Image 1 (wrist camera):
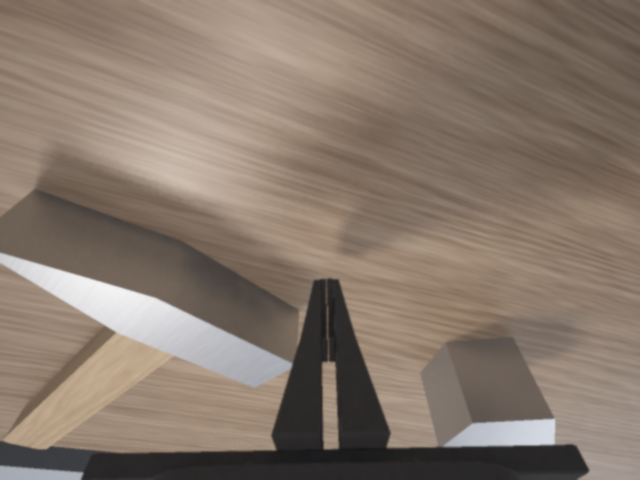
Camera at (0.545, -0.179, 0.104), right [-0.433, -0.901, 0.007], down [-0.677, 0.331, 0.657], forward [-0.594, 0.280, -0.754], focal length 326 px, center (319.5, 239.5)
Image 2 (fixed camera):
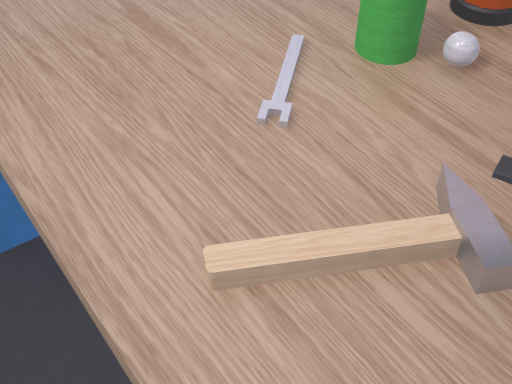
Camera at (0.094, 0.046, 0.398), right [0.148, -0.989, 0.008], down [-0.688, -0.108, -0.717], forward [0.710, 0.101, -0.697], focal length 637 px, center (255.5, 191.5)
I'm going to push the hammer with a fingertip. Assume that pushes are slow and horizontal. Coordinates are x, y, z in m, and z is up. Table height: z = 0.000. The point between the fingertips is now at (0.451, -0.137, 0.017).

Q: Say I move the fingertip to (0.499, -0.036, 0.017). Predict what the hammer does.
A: It slides, and turns counterclockwise by about 25° (seen from above).

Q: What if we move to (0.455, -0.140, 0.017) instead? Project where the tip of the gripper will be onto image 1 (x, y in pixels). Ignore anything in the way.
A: (328, 283)

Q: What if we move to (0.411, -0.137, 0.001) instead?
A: (358, 311)

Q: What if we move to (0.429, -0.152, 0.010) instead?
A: (376, 298)

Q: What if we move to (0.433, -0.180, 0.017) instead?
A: (442, 286)
